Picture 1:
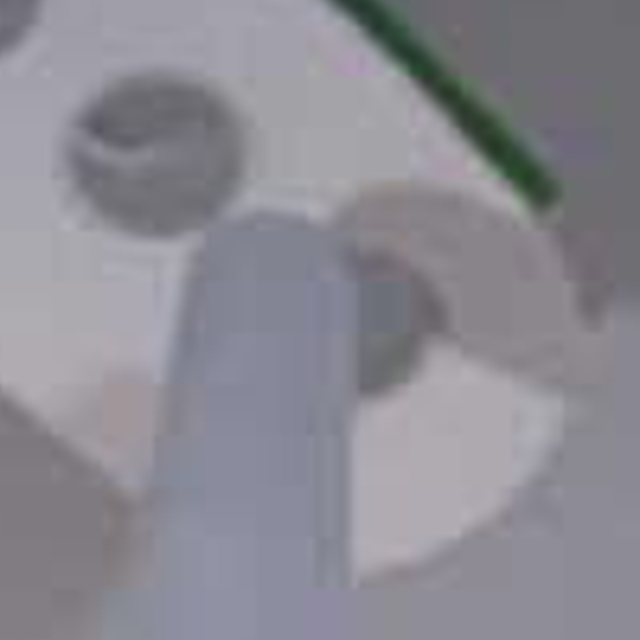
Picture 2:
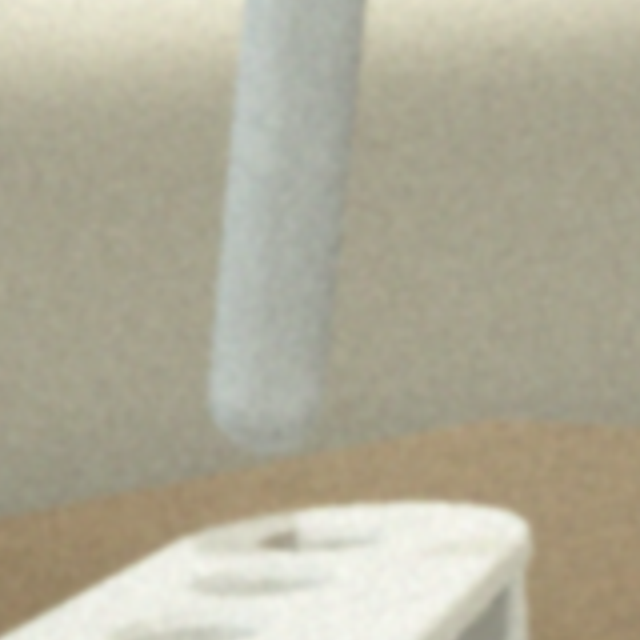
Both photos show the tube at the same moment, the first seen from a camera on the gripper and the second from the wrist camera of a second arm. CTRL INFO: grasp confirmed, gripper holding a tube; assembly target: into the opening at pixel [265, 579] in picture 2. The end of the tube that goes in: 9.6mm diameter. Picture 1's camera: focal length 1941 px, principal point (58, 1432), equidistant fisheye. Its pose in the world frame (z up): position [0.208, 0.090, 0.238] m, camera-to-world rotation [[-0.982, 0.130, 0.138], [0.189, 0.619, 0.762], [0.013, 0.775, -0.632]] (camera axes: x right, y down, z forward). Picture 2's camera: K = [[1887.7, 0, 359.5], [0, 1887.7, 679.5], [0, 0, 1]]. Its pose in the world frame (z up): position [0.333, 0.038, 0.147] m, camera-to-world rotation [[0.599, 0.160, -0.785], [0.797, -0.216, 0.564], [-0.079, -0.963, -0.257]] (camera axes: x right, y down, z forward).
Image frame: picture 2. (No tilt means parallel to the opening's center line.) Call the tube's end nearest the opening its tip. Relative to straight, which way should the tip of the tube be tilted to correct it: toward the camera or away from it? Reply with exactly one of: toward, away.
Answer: toward
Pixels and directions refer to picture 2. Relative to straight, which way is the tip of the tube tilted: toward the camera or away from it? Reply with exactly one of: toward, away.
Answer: away
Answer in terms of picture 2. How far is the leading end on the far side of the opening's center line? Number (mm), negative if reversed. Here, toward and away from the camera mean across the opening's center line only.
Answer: +6.7
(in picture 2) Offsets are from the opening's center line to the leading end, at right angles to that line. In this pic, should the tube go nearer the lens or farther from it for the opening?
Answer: Nearer
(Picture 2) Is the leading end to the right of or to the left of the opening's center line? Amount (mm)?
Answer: 0.7 mm right
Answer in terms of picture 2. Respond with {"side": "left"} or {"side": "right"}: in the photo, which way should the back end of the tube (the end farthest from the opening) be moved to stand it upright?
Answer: {"side": "left"}
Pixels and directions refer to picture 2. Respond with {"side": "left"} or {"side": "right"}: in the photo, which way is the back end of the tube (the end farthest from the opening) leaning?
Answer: {"side": "right"}
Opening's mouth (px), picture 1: (160, 166)
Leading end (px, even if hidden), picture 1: (272, 257)
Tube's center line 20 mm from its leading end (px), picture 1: (256, 416)
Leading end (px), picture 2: (261, 450)
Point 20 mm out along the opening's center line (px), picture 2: (242, 332)
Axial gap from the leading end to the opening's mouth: 9.6 mm
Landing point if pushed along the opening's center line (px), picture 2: (271, 562)
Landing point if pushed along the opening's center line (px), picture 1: (255, 216)
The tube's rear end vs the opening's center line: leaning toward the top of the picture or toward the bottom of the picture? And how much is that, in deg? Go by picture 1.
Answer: 8° down
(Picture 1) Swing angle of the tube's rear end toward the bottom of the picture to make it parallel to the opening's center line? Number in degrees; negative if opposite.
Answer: -8
